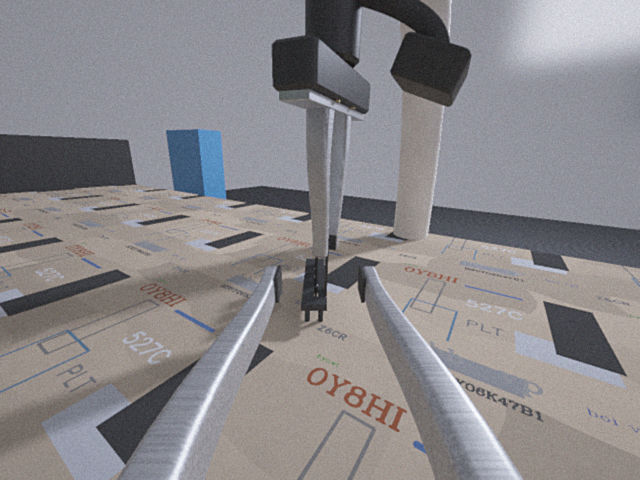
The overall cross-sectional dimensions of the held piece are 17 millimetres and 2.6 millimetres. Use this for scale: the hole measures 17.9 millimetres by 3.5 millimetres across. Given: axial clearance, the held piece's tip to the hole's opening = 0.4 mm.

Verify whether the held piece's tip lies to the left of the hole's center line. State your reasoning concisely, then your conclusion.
Tip at (325, 291), hole at (315, 291)
Gap along the axis ≈ 0.4 mm
Pushed straight in, it lands at (325, 292)
Its miss has a component of 9.6 px to the right
Scale that way ≈ 1.03 px/mm
Offset = 9.6 / 1.03 = 9.3 mm
Answer: no
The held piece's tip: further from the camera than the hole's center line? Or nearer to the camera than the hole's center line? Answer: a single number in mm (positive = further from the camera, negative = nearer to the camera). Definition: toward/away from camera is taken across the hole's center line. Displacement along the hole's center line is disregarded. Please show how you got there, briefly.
Tip at (325, 291), hole at (315, 291)
Gap along the axis ≈ 0.4 mm
Pushed straight in, it lands at (325, 292)
Its miss has a component of 0.1 px further from the camera
Scale that way ≈ 0.5 px/mm
Offset = 0.1 / 0.5 = 0.2 mm
Answer: 0.2
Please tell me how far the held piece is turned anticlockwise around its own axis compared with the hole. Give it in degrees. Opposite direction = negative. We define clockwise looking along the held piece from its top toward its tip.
-1
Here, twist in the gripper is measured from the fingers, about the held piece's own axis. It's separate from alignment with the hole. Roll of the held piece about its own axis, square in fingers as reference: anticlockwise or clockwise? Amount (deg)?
anticlockwise, 23°
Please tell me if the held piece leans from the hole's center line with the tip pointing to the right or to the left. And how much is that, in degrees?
0°
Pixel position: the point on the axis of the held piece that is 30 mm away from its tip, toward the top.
(326, 263)
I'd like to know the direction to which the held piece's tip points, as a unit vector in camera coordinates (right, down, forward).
[-0.03, 0.94, 0.33]
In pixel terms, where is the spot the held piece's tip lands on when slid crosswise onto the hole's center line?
(315, 291)
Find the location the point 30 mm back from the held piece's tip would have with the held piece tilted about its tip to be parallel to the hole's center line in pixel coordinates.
(326, 263)
